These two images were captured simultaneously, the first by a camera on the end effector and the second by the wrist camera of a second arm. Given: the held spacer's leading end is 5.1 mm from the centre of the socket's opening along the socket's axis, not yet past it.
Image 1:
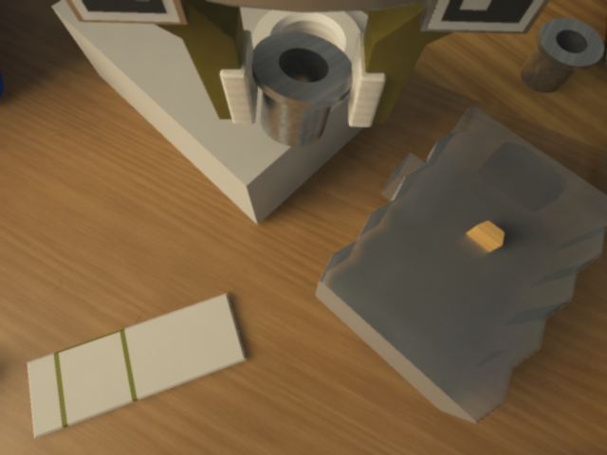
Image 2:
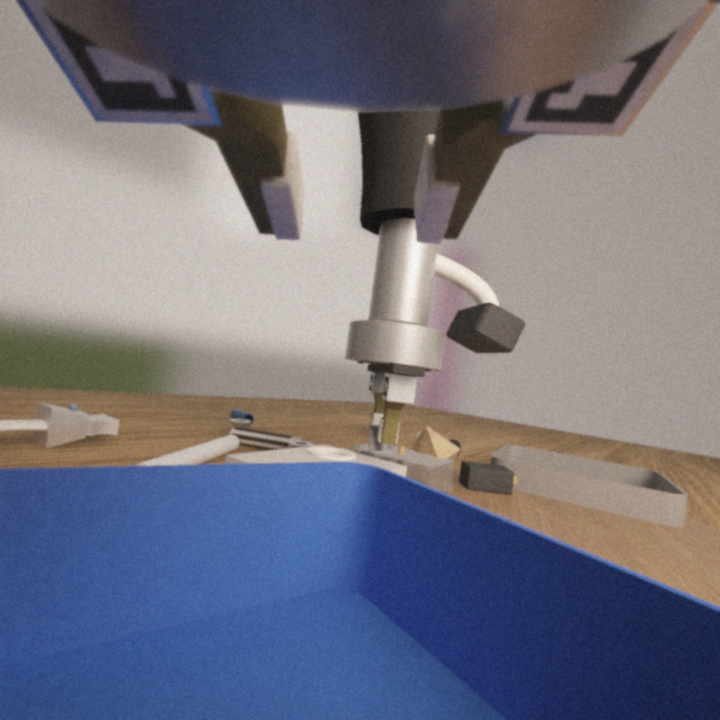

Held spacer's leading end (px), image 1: [292, 121]
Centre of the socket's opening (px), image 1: [307, 40]
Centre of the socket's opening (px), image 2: [331, 451]
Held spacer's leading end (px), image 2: [381, 450]
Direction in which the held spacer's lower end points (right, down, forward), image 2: [0.04, 0.99, -0.16]
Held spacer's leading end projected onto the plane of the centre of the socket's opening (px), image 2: [380, 457]
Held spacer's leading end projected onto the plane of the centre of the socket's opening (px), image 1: [292, 133]
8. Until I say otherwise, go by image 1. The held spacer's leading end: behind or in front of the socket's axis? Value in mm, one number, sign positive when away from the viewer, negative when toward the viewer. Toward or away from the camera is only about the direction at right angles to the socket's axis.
-33
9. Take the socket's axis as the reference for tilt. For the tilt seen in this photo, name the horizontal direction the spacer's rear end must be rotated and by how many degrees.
Left, 9°
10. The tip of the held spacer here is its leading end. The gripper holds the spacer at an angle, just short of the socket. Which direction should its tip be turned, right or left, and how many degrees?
Right, 9 degrees
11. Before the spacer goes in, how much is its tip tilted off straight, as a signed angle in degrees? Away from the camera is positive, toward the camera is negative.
-9°
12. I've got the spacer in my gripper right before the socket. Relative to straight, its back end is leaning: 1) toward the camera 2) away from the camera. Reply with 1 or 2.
2
